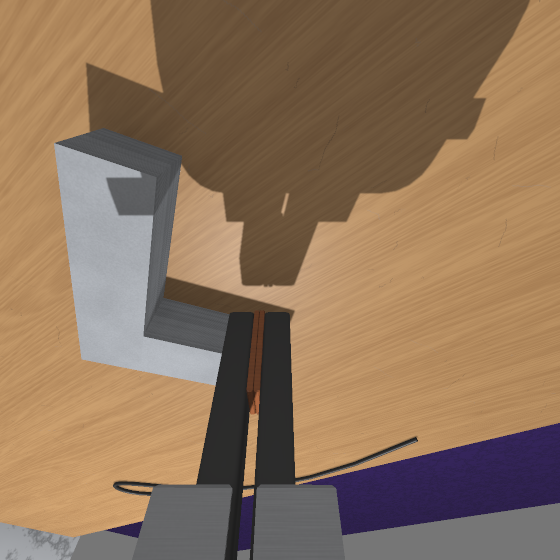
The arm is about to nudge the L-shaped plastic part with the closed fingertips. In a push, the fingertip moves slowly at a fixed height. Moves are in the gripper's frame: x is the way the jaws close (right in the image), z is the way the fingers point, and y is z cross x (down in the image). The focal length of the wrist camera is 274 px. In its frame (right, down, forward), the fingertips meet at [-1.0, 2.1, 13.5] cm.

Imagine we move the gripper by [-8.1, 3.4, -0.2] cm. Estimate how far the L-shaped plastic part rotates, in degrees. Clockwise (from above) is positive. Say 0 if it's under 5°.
53

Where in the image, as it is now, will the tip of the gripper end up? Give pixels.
[120, 365]

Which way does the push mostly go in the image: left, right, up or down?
left

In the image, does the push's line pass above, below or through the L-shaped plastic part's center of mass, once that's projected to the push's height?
Below it
